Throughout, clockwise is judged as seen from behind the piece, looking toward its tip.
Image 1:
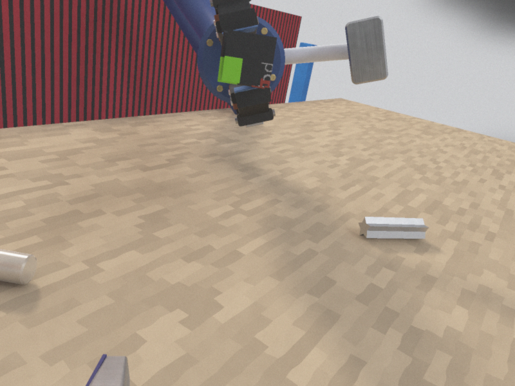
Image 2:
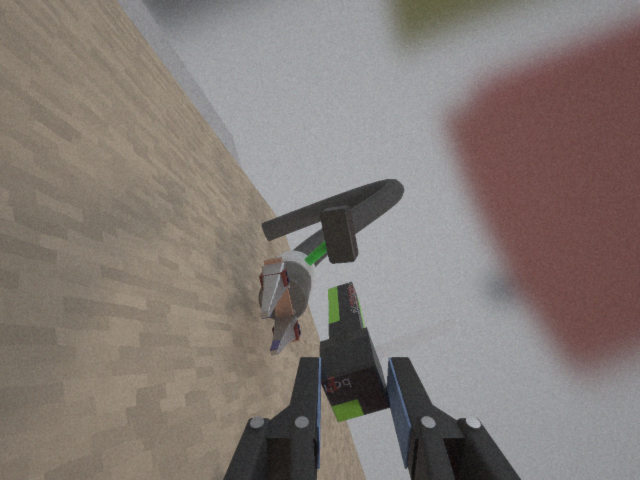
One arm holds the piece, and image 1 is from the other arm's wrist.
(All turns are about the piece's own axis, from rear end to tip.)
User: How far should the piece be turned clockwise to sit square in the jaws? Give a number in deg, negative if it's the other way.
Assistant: 20
